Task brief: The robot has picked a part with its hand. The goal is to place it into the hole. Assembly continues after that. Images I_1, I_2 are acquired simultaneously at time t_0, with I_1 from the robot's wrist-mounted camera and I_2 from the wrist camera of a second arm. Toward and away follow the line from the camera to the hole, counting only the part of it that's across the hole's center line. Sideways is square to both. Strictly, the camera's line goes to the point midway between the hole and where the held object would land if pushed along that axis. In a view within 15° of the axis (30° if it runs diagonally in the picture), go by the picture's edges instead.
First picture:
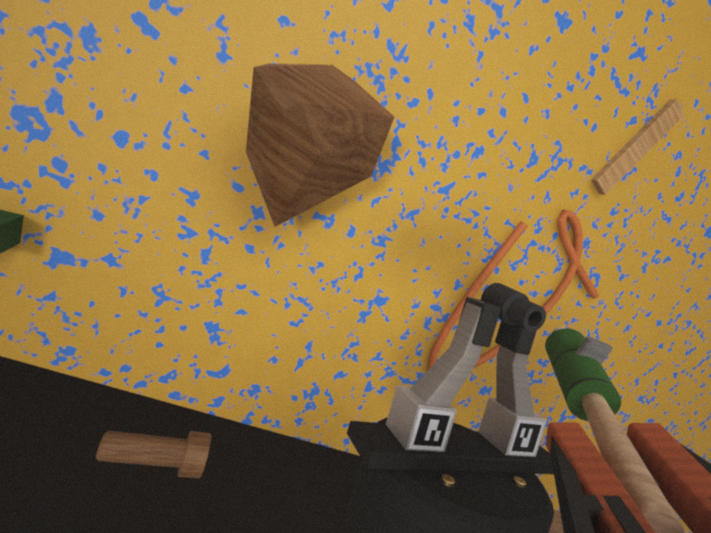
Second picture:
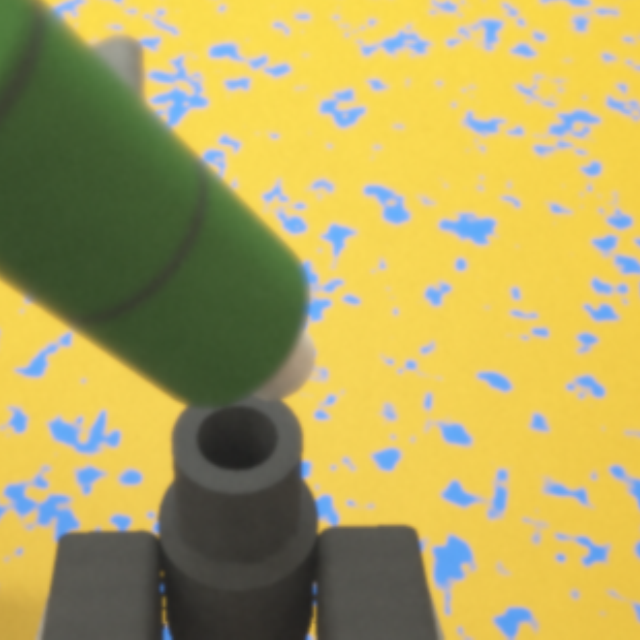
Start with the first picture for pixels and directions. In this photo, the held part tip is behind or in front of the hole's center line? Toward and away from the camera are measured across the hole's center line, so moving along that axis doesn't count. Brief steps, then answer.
The first picture: tip at [560, 334], hole at [534, 318]
The second picture: tip at [280, 363], hole at [237, 437]
Let g be the gap along the axis, d the offset away from the first picture's camera, and s the offset downward in the first picture
s ≈ 0.6 mm
In the first picture it looks 9.1 mm out along the axis: 0.76 g + 0.65 d = 9.1
In the second picture it looks 3.1 mm across the axis (right is positive): 0.99 d - 0.17 s = 3.1
Solving: g = 9.2 mm, d = 3.2 mm
Answer: Behind
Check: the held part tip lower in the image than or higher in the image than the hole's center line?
Lower
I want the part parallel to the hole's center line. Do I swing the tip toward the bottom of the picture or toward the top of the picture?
Down
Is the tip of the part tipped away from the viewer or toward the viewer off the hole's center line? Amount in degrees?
28° away
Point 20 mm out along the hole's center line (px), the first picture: [582, 343]
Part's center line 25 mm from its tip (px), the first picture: [581, 377]
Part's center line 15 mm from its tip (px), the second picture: [162, 264]
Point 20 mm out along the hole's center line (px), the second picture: [234, 234]
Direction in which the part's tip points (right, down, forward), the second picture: [0.49, 0.53, 0.69]
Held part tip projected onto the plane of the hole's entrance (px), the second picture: [278, 449]
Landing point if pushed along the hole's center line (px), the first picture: [539, 323]
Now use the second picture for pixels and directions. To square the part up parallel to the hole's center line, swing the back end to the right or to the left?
Right
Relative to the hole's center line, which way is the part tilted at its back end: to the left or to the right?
Left
